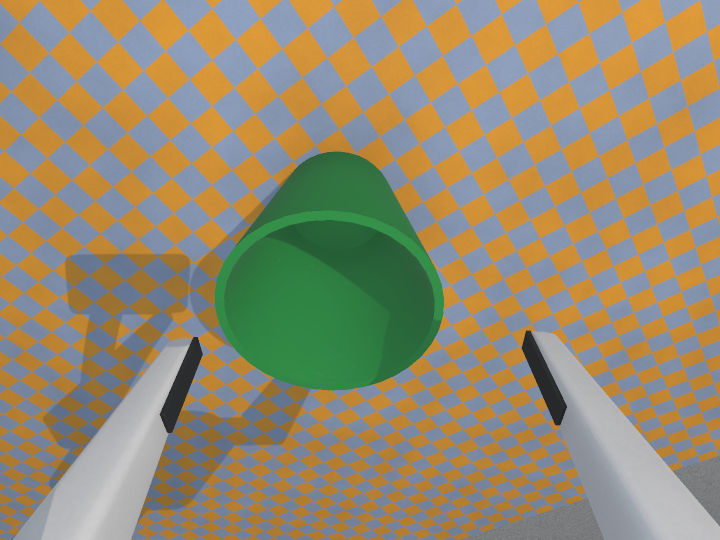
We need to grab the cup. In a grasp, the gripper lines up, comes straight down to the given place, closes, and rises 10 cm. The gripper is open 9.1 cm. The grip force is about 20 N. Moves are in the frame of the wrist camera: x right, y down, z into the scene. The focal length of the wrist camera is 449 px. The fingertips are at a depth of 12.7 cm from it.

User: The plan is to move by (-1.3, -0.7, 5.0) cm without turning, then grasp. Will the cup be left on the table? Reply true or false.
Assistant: false
